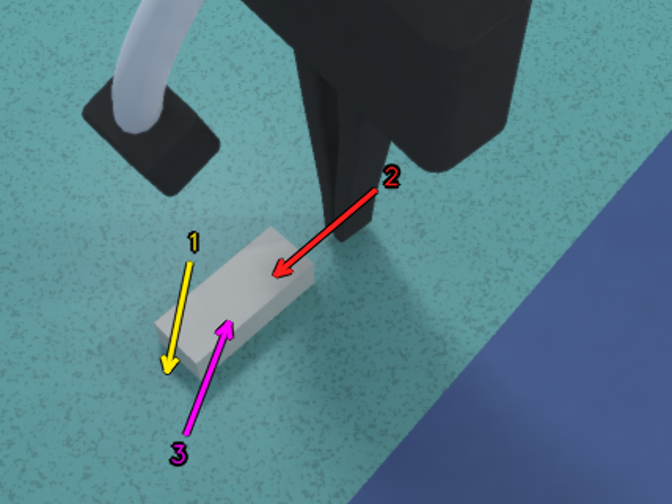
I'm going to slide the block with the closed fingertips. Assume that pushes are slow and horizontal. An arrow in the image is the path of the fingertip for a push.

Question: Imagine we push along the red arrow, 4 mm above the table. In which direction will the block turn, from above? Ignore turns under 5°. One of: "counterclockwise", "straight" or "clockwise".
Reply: straight
